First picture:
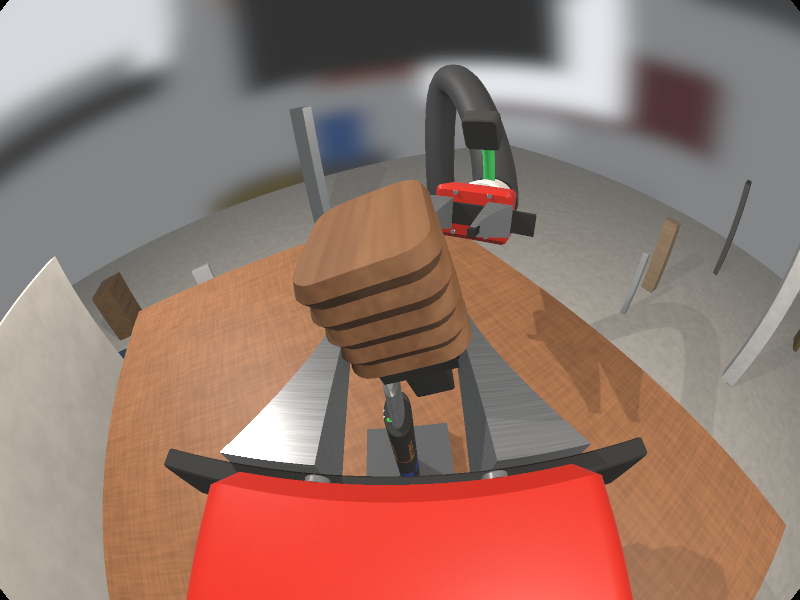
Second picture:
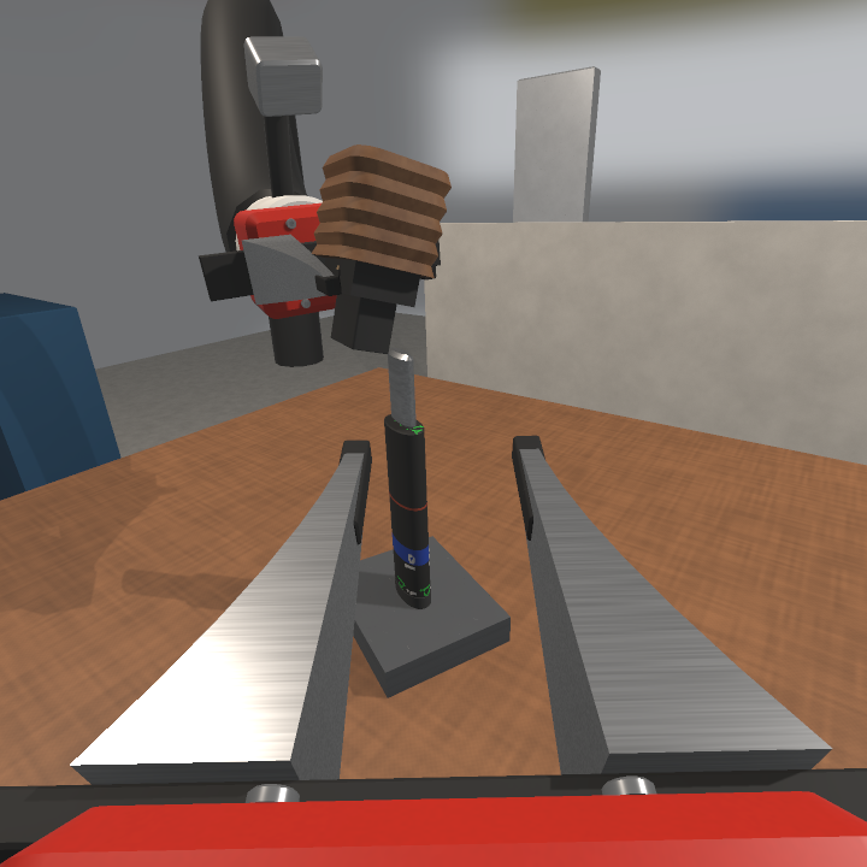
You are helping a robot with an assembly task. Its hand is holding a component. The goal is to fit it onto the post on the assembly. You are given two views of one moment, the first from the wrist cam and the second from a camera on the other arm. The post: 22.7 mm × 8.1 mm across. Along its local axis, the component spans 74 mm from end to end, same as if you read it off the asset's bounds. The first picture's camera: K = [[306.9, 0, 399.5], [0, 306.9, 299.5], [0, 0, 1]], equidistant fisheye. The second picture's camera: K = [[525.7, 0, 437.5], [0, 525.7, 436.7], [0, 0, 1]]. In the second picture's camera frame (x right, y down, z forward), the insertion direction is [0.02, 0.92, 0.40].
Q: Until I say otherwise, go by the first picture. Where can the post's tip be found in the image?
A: (389, 374)
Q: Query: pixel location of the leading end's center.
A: (432, 364)
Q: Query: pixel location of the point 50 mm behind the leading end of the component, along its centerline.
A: (391, 282)
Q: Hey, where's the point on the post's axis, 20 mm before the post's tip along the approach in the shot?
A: (384, 345)
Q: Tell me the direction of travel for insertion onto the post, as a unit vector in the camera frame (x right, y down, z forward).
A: [0.09, 0.77, 0.63]
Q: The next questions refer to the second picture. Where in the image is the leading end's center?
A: (358, 345)
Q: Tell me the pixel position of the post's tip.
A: (399, 350)
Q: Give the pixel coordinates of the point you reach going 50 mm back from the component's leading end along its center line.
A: (377, 228)
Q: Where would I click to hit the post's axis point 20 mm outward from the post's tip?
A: (397, 307)
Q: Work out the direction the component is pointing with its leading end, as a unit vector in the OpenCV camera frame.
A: [-0.20, 0.95, 0.25]
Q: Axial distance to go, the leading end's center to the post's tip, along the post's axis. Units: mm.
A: 5 mm
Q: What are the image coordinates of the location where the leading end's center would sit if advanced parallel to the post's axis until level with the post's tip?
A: (359, 357)
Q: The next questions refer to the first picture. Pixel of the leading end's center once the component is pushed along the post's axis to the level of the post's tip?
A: (432, 370)
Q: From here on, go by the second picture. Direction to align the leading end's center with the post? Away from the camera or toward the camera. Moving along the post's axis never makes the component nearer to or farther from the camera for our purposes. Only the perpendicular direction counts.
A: away
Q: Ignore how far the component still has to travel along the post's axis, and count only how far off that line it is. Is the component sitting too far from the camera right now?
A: No
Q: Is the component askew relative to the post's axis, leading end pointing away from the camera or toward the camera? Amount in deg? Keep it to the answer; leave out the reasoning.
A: toward, 7°
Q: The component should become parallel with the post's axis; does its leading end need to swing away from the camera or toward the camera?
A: away
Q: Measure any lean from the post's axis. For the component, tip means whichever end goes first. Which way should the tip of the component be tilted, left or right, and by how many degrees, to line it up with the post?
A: Right, 14 degrees
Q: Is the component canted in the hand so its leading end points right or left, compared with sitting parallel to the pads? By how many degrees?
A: left, 19°
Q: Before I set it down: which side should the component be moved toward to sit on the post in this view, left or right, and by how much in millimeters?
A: Right, 19 millimeters
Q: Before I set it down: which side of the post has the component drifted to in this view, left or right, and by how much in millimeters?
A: Left, 19 millimeters
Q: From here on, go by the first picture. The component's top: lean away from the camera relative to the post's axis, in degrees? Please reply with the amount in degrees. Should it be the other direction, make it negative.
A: -1
